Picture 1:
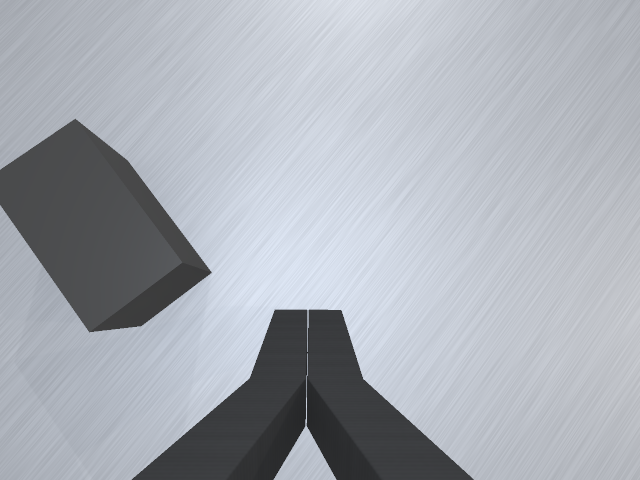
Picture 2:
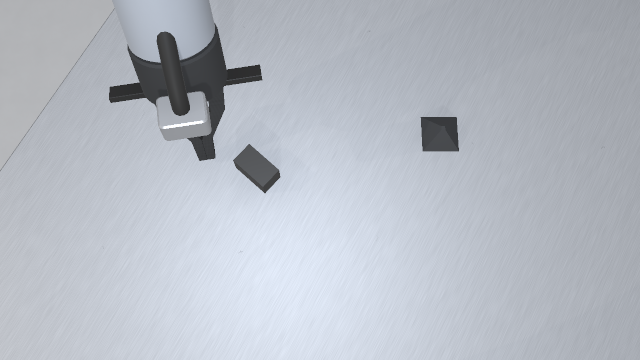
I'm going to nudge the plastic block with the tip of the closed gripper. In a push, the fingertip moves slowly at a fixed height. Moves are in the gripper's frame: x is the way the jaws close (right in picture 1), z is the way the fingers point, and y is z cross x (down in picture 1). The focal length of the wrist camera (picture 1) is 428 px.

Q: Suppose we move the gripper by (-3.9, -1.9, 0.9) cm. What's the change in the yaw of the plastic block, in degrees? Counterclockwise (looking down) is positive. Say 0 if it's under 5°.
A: 11

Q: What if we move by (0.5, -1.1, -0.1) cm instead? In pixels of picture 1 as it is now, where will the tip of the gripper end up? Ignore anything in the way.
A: (328, 285)

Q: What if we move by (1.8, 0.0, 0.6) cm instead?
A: (381, 318)

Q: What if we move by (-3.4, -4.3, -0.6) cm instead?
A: (134, 144)
